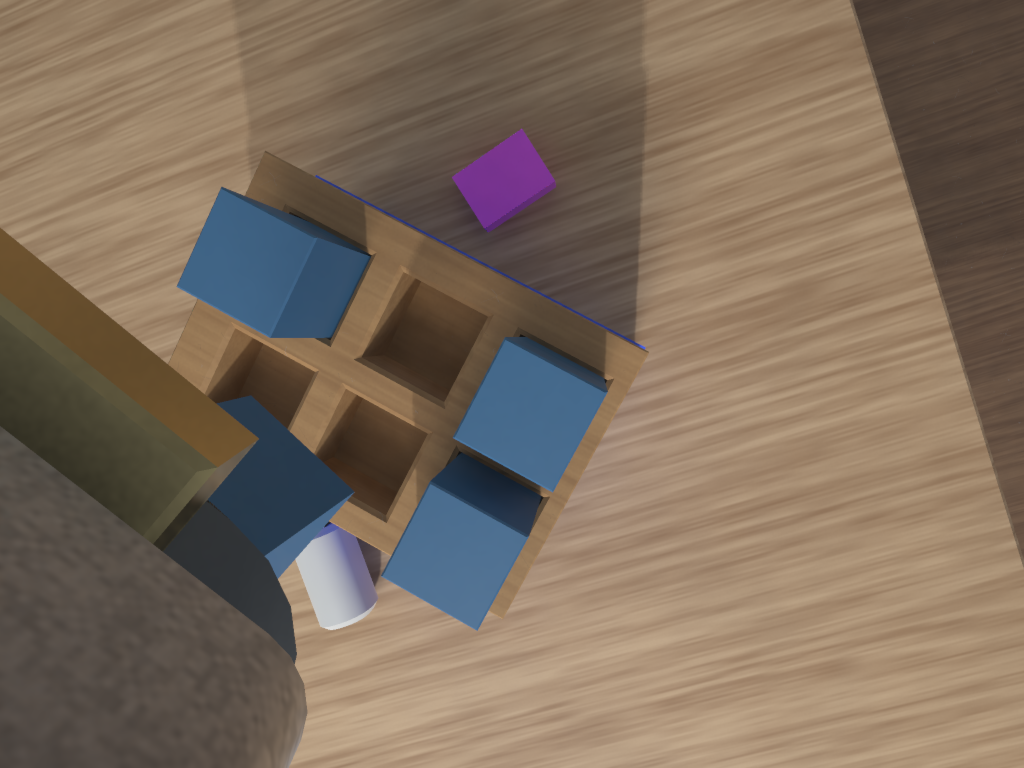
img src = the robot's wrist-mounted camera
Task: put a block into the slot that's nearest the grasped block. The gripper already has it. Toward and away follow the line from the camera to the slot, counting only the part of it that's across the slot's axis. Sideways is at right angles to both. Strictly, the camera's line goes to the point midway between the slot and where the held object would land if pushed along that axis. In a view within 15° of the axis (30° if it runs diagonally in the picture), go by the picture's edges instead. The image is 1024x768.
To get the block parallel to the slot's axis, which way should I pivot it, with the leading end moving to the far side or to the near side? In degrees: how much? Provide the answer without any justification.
2.1° to the far side
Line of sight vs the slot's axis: 21.4°
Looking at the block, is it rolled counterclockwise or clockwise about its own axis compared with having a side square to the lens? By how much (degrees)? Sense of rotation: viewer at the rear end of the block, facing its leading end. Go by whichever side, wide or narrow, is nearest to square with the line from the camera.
20.3° counterclockwise
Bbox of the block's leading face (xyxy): [174, 398, 352, 584]
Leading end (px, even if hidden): [261, 492]
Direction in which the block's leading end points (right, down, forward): [0.14, -0.11, 0.98]
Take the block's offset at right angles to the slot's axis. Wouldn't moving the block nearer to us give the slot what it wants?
No
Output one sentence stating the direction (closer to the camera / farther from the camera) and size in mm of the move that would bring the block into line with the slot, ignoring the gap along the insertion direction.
Move it 5.2 mm farther from the camera.
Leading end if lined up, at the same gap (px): [244, 514]
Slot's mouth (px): [364, 453]
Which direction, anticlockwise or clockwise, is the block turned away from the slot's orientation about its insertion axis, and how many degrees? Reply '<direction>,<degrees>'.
clockwise,14.3
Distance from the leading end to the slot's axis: 5.7 mm
